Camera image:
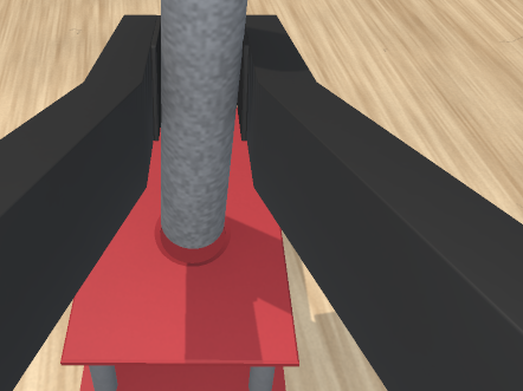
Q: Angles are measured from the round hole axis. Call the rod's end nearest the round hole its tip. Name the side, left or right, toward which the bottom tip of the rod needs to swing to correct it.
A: right
